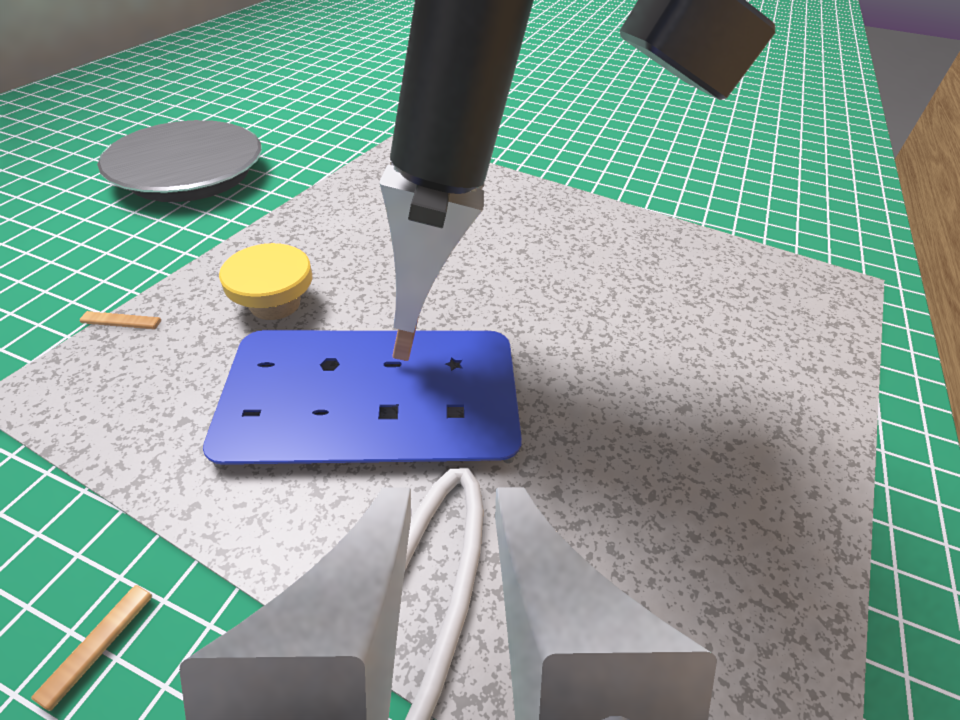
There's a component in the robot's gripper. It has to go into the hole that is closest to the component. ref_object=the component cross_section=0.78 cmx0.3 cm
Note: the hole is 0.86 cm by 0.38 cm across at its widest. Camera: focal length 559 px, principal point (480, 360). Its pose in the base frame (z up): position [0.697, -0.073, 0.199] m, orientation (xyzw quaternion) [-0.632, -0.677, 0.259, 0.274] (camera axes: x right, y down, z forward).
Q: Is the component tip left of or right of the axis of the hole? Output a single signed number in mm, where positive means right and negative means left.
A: 4
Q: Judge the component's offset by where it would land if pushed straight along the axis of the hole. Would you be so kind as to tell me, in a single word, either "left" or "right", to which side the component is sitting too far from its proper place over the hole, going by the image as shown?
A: right
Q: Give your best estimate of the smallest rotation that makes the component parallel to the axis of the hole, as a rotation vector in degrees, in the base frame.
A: [12, 9, 0]
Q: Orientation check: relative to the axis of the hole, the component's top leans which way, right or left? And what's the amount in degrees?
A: Right, 13°
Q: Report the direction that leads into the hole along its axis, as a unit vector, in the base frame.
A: [0.00, 0.00, -1.00]
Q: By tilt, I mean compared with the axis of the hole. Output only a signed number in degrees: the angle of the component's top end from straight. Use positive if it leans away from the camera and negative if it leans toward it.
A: 6
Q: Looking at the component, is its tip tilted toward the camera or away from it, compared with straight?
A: toward
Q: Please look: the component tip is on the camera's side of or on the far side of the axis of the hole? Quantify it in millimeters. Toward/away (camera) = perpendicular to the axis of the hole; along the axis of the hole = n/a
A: Camera's side, 2 mm
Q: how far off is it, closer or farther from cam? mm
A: closer, 2 mm
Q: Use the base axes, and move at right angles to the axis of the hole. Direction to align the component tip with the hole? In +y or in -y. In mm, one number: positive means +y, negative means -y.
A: -4
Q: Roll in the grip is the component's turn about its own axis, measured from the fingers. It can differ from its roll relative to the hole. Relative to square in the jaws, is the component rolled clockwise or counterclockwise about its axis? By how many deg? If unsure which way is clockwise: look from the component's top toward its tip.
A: 0°
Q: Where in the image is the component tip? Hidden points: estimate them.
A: (400, 358)
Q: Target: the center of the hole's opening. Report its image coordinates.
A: (392, 364)
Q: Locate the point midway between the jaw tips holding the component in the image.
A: (405, 321)
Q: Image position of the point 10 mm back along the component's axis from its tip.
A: (404, 341)
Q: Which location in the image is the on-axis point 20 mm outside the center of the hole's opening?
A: (389, 333)
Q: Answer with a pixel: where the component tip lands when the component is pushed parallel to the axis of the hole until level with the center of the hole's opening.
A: (401, 366)
